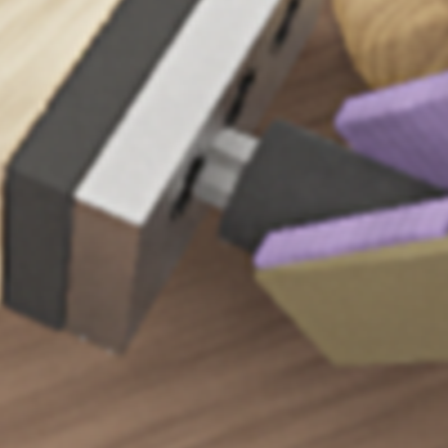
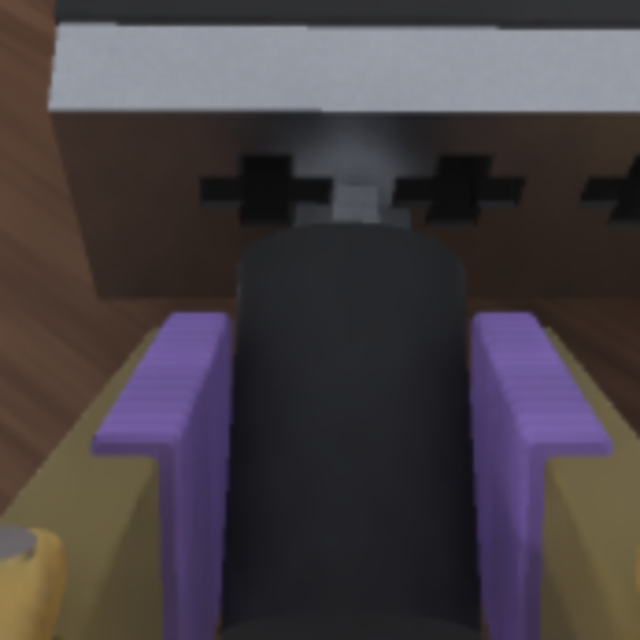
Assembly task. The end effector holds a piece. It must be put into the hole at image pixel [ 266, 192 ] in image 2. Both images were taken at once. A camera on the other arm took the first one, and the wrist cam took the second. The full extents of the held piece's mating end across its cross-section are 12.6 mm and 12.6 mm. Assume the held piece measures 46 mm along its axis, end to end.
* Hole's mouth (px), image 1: (188, 184)
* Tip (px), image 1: (211, 161)
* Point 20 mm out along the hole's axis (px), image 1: (305, 233)
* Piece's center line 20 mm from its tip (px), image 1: (323, 211)
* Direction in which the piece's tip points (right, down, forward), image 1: [-0.86, -0.40, 0.32]
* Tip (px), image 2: (351, 216)
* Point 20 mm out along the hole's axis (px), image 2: (265, 361)
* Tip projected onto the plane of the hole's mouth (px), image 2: (351, 213)
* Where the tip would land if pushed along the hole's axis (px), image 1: (209, 161)
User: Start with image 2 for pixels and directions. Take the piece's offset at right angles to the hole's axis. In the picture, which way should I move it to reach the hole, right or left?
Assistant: left
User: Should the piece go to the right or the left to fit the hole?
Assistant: It should go to the left.
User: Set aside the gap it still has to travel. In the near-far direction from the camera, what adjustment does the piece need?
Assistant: Move it nearer the camera.
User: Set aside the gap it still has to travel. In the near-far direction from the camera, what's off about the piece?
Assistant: It's too far from the camera.
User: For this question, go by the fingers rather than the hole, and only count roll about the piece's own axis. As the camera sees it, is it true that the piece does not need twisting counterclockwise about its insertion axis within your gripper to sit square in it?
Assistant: No
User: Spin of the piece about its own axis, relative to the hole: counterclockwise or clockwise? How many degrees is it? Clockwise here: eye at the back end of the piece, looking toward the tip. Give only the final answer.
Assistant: Clockwise, 2 degrees
